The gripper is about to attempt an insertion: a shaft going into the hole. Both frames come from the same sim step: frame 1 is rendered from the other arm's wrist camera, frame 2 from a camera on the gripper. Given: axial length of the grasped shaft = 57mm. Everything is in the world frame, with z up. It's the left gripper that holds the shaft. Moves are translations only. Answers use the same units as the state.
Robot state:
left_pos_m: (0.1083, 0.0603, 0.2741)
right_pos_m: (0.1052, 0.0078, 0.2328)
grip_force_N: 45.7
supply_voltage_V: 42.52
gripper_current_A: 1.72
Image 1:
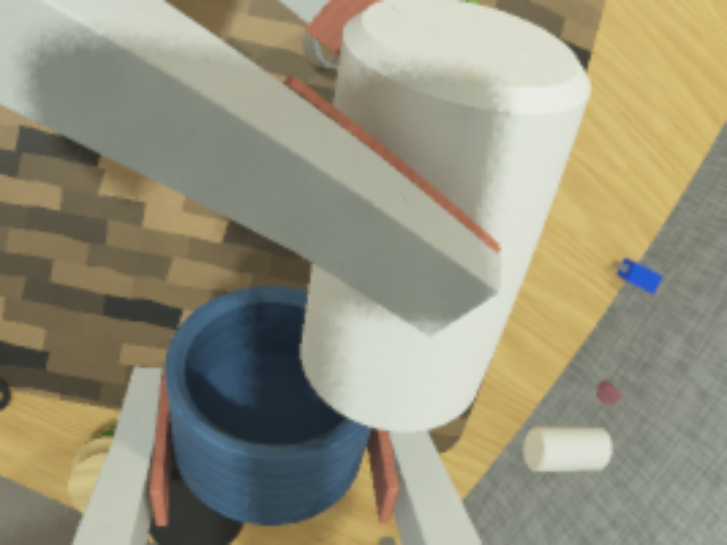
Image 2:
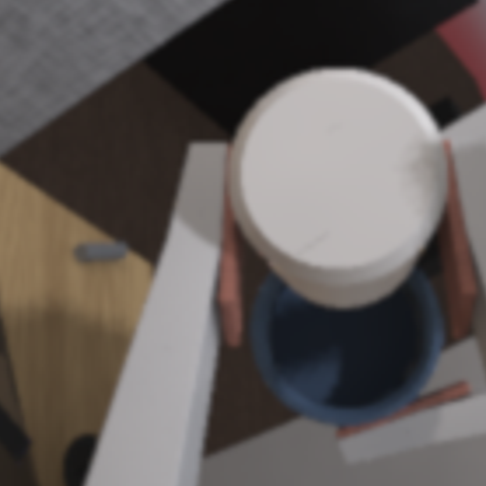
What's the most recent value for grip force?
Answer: 45.7 N
